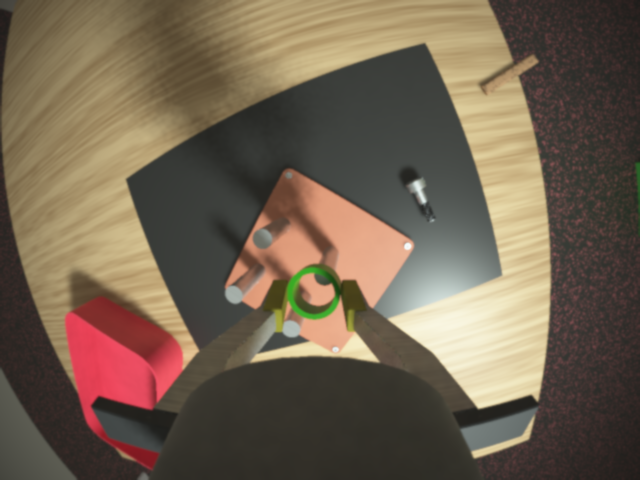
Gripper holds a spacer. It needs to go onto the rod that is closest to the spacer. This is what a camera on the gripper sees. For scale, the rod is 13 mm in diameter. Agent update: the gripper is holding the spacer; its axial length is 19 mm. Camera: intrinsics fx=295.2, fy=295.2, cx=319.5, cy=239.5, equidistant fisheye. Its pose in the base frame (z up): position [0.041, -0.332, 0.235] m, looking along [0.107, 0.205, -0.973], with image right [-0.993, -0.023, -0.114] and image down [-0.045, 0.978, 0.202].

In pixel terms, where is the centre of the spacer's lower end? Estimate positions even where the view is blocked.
(317, 287)
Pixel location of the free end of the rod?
(324, 276)
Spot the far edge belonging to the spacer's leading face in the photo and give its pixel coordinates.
(310, 308)
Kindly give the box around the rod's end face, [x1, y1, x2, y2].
[314, 266, 334, 285]
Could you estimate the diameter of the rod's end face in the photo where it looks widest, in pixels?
21 px
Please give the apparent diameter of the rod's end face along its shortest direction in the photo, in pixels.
19 px
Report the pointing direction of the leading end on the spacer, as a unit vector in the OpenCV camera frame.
[0.12, -0.04, 0.99]
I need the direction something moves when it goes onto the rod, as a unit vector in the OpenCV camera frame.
[0.11, -0.20, 0.97]
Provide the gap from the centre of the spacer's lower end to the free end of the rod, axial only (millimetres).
5.6 mm
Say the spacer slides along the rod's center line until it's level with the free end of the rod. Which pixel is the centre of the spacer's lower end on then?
(318, 284)
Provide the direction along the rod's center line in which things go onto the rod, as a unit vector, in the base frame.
[0.00, 0.00, -1.00]
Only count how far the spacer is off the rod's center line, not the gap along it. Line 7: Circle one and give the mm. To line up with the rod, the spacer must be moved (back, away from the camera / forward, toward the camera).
Forward, toward the camera, 6.3 mm
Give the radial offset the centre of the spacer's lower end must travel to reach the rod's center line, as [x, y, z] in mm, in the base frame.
[-3.4, -5.5, 0.0]
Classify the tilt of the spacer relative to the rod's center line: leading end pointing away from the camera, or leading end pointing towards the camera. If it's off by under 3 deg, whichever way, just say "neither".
away
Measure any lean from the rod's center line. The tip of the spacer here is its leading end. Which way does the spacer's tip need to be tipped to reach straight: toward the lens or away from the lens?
Toward the lens, by 9°.
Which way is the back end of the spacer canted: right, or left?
It's canted left.
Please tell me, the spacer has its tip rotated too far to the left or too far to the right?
Too far to the right.
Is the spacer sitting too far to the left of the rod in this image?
Yes
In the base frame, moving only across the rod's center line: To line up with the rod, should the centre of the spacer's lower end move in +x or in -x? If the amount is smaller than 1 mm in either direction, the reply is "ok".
-x
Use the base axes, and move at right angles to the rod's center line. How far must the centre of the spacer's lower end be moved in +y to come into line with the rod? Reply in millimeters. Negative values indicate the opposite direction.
-5.5
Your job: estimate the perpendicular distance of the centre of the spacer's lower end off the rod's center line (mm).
6.5 mm
